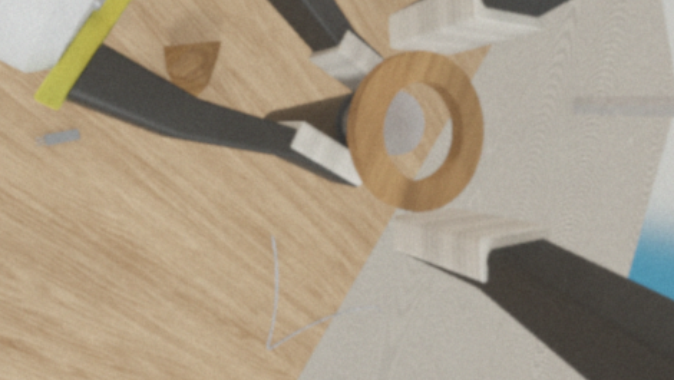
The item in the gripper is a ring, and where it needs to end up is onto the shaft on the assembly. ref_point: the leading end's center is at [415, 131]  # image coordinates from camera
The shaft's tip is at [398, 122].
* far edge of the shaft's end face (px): [424, 121]
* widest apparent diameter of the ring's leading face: 156 px
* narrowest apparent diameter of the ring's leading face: 125 px
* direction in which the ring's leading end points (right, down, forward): [-0.49, -0.01, 0.87]
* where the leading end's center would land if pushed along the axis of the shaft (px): [377, 133]

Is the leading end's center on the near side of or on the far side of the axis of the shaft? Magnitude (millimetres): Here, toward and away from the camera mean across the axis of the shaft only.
8.8 mm to the near side

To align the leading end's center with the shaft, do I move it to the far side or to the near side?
far side

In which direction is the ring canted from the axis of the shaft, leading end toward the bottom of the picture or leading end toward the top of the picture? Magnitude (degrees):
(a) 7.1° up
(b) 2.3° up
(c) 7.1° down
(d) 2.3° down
b

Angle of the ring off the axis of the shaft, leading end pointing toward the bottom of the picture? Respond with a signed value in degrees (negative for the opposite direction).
-2.3

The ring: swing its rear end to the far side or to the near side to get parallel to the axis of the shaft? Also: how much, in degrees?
0.9° to the near side
